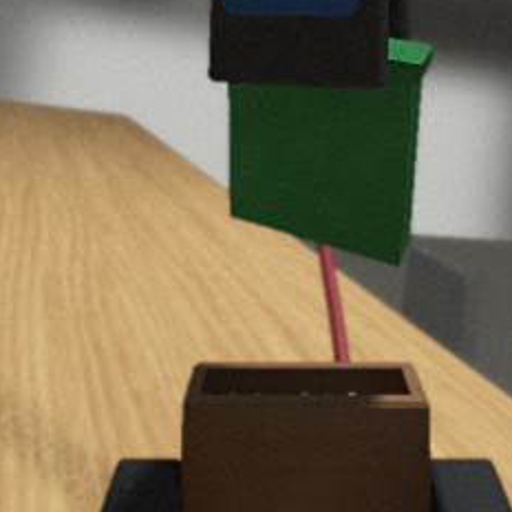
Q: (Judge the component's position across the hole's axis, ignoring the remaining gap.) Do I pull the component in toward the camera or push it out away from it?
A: Pull it in toward the camera, 5.9 mm.

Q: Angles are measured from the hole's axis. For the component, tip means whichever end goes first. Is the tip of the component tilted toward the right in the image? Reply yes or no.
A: no

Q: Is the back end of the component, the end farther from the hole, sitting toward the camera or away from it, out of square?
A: Toward the camera

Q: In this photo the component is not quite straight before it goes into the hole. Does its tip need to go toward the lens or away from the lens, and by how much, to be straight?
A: Toward the lens, 22°

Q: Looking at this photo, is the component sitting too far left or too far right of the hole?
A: It's sitting too far right.

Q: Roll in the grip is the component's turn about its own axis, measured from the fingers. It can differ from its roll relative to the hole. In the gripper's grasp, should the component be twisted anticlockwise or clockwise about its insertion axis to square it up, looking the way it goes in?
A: Anticlockwise

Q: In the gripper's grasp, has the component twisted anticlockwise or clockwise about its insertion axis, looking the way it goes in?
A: Clockwise

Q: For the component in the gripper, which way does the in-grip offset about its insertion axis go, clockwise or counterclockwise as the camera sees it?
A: clockwise

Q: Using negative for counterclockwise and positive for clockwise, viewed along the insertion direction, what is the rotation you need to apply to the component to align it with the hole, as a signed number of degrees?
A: -24°

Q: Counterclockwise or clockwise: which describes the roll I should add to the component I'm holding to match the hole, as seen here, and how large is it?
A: Counterclockwise, 24°.

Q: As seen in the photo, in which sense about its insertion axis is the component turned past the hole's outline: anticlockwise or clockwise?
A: clockwise
